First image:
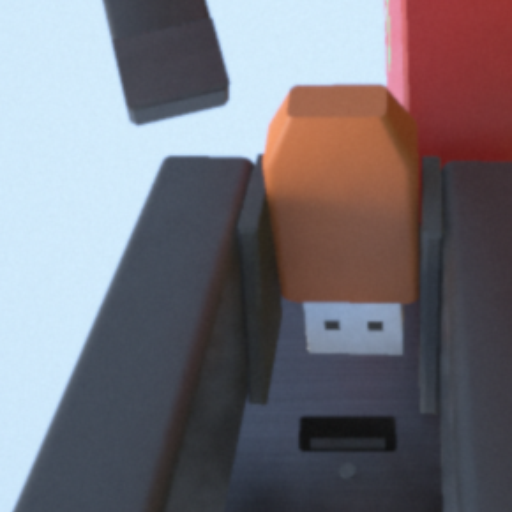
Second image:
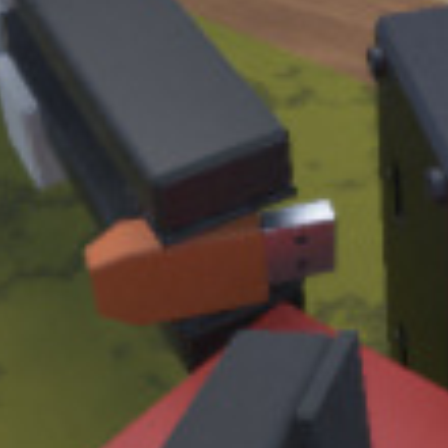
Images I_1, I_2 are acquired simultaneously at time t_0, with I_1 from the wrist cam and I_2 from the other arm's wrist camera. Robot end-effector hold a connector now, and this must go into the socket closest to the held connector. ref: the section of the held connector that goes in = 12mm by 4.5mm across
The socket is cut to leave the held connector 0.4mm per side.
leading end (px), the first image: [356, 340]
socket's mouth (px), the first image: [347, 433]
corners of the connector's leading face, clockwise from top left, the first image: [311, 325], [404, 327], [404, 356], [308, 353]
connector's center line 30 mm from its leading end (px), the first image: [342, 167]
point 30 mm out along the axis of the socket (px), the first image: [339, 284]
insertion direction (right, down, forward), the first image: [0.08, 0.77, 0.63]
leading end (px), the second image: [332, 235]
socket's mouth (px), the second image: [398, 194]
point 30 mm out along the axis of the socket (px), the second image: [221, 228]
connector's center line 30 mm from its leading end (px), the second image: [151, 271]
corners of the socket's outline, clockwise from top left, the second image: [392, 154], [401, 172], [403, 233], [395, 214]
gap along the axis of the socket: 12.5 mm
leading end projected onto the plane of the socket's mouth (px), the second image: [406, 221]
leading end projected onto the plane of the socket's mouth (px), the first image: [359, 397]
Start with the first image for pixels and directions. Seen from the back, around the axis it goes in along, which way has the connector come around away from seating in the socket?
Clockwise
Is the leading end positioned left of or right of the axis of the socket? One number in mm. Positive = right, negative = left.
1.8
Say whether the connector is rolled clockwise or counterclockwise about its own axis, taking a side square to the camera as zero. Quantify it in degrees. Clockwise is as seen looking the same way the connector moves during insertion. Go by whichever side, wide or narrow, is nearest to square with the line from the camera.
clockwise, 6°
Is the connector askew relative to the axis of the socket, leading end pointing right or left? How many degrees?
right, 1°
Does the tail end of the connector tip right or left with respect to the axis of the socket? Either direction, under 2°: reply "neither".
neither
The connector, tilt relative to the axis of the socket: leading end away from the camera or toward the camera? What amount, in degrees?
toward, 1°
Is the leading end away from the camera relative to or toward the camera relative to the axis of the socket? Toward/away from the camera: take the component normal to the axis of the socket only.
away
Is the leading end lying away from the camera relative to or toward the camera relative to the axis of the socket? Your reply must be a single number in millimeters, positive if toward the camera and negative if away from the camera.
-5.4
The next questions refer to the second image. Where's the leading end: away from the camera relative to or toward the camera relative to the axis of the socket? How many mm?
toward, 3.2 mm
